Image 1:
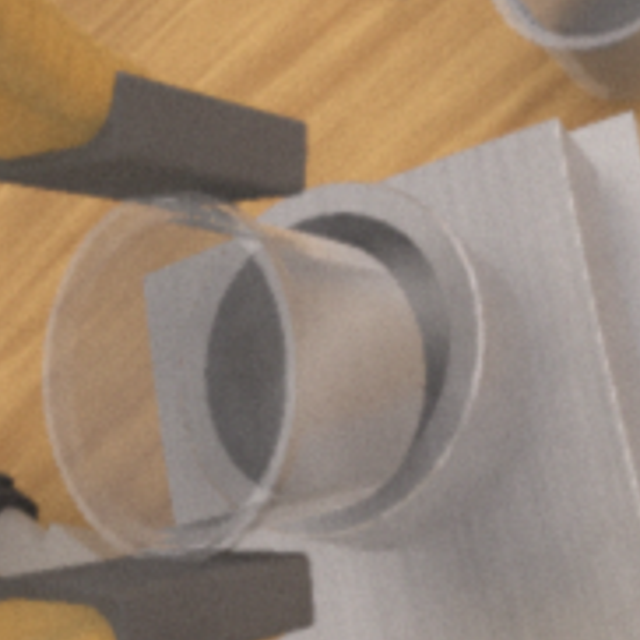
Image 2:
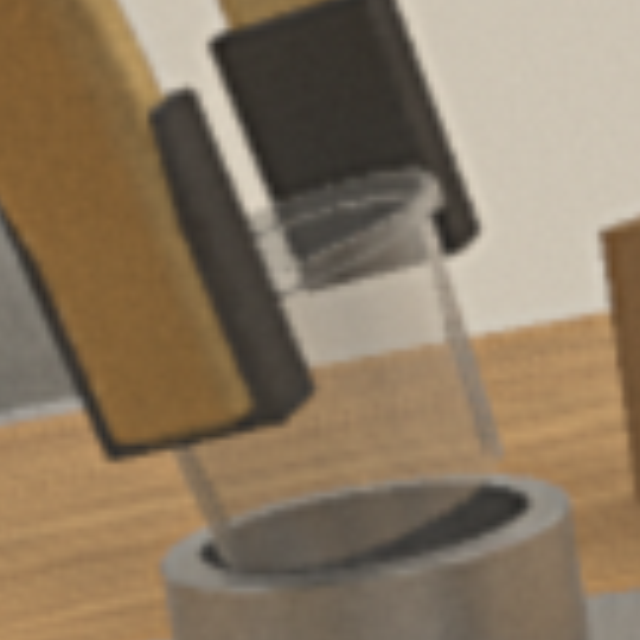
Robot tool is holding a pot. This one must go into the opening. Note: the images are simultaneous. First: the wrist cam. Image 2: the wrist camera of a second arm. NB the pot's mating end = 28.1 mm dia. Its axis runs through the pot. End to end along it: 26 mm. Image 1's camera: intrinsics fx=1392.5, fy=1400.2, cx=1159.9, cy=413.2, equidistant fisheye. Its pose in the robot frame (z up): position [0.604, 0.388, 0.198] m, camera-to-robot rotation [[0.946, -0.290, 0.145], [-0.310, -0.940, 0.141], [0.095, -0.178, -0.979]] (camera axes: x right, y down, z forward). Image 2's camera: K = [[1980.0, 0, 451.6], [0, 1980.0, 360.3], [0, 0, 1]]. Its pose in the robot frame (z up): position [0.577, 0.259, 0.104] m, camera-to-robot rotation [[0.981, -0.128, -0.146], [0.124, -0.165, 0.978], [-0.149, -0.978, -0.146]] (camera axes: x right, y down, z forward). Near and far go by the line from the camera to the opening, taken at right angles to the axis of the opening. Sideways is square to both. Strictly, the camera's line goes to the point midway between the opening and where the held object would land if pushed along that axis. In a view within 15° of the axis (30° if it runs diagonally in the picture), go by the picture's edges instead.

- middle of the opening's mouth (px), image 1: (321, 354)
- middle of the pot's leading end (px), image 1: (318, 376)
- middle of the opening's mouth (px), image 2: (365, 525)
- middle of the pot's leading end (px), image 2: (362, 497)
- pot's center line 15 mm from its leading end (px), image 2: (303, 353)
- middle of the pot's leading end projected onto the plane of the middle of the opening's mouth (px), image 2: (367, 533)
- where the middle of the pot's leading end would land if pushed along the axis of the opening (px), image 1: (333, 382)
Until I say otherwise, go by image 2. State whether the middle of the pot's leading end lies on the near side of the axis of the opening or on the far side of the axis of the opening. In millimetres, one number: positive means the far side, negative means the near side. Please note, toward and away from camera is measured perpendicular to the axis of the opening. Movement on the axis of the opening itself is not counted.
-3.6
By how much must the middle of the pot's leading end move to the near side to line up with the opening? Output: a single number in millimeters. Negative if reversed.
-3.6
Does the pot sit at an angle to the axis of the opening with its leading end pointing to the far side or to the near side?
far side
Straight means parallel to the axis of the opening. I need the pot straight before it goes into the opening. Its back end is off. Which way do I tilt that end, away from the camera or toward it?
Away from the camera.
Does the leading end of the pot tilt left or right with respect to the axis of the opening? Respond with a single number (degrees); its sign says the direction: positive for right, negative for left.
12
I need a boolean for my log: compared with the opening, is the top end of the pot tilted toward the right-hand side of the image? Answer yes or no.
no
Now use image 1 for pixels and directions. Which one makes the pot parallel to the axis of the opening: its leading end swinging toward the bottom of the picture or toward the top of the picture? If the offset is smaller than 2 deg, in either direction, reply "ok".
down
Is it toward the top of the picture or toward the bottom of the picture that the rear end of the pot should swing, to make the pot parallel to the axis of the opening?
up
